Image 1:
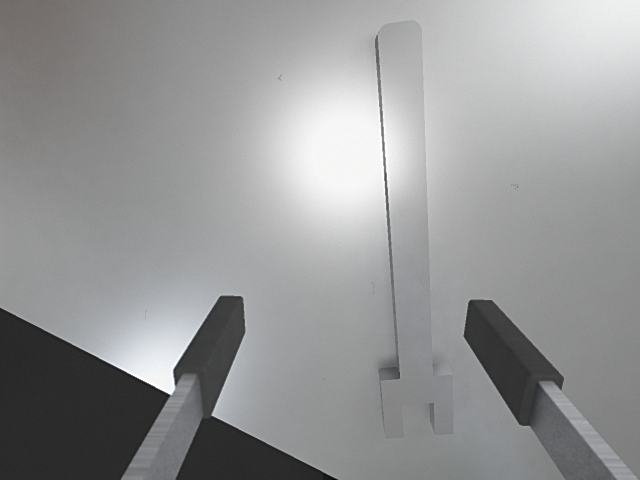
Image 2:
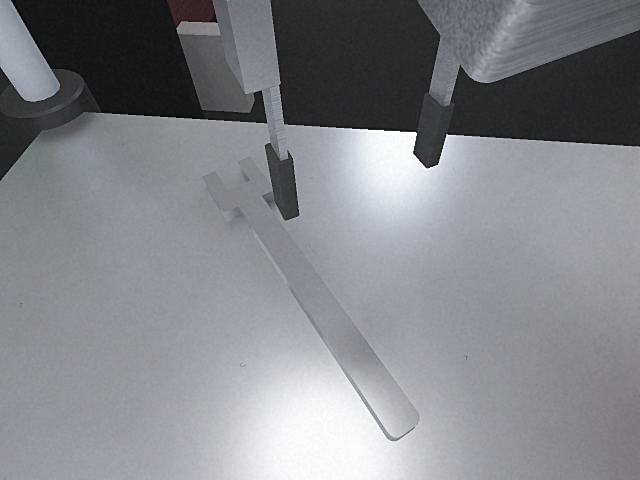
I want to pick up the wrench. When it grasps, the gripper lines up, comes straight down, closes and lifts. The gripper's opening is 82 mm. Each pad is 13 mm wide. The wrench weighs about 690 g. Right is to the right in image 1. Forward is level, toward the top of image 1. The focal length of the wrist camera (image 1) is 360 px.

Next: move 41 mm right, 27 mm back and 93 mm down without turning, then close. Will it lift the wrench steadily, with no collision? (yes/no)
yes

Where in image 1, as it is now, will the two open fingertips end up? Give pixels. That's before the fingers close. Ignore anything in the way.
[344, 280] and [473, 282]

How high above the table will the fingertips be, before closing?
8 mm
